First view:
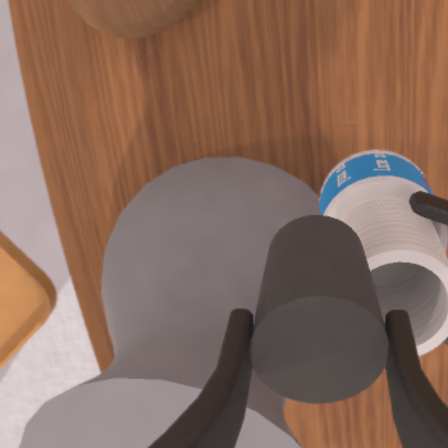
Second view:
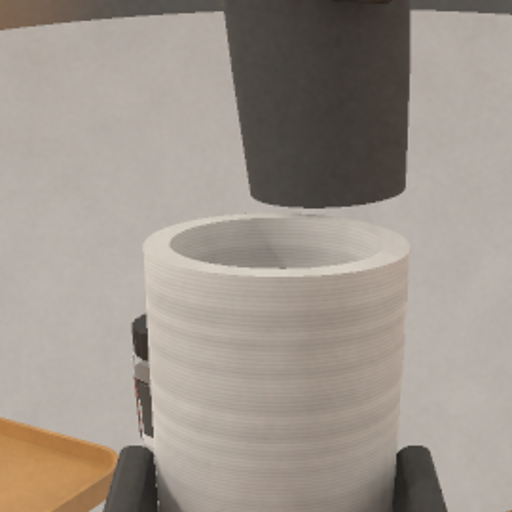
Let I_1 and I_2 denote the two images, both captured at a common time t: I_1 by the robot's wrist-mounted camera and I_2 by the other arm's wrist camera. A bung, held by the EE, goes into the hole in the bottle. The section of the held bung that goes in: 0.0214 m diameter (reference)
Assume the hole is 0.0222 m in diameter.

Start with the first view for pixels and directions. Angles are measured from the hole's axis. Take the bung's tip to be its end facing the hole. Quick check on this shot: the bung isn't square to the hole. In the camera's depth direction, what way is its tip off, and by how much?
Toward the camera, 5°

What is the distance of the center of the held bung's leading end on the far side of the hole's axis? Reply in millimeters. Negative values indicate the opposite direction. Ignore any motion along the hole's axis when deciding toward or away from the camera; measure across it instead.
-15.0

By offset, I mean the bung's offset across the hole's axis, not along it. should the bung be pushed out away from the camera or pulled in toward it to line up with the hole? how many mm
pushed out away from the camera, 15.0 mm

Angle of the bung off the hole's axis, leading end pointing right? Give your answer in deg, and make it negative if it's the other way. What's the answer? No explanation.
-1
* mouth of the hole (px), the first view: (398, 308)
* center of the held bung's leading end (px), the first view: (316, 257)
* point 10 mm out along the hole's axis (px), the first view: (403, 333)
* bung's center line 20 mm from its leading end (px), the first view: (318, 316)
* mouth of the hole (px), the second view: (276, 240)
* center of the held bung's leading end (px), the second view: (327, 188)
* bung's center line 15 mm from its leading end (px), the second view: (321, 71)
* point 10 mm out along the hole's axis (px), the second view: (277, 146)
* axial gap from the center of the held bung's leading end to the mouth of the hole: 1.8 mm
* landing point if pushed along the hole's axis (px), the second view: (327, 201)
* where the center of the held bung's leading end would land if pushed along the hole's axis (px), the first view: (316, 254)
